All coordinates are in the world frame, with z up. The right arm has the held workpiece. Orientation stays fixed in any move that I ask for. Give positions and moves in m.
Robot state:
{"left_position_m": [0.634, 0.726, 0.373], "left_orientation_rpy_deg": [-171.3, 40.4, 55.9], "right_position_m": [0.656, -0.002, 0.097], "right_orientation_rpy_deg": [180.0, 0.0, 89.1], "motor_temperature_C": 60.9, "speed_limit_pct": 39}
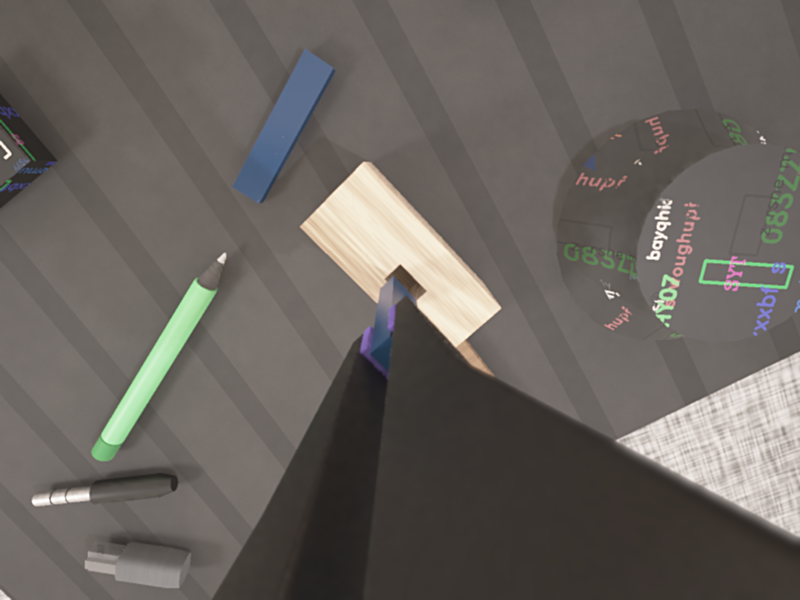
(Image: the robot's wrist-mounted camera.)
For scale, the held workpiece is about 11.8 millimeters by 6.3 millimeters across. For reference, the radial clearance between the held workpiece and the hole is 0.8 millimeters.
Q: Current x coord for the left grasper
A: 0.634 m

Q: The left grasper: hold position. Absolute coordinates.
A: [0.634, 0.726, 0.373]
